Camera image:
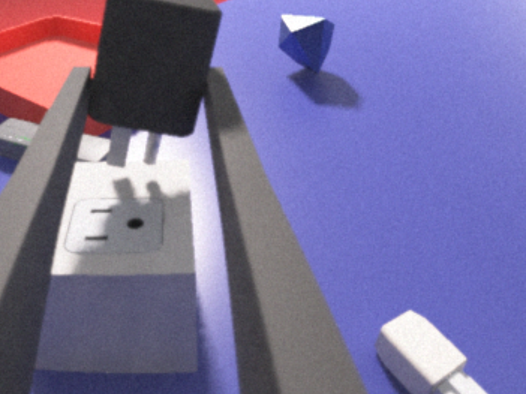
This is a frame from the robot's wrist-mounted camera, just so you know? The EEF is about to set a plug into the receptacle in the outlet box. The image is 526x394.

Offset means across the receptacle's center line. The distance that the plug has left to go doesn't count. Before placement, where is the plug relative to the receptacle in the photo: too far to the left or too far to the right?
It's too far to the right.
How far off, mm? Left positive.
-7 mm
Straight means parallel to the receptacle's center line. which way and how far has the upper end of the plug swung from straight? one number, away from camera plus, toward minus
+2°
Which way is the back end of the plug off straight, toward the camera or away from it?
Away from the camera, by 2°.
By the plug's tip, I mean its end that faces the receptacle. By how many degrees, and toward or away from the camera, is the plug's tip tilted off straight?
2 degrees, toward the camera.
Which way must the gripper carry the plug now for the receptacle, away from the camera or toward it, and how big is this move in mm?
Toward the camera, 26 mm.
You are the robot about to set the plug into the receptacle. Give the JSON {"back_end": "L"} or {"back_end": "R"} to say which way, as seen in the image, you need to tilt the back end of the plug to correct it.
{"back_end": "L"}
